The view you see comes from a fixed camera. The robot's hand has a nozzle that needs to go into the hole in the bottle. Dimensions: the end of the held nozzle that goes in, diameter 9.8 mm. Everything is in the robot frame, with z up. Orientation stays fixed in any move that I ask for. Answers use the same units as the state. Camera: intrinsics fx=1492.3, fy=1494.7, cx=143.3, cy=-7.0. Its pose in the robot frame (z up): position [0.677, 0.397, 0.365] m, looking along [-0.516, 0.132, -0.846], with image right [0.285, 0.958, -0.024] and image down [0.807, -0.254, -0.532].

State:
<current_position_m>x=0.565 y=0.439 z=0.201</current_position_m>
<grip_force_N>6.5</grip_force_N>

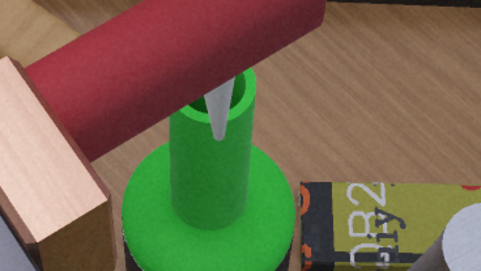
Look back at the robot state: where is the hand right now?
x=0.565 y=0.439 z=0.201
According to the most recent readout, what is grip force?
6.5 N
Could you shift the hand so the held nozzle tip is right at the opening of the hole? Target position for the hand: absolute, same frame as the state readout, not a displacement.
x=0.553 y=0.442 z=0.197
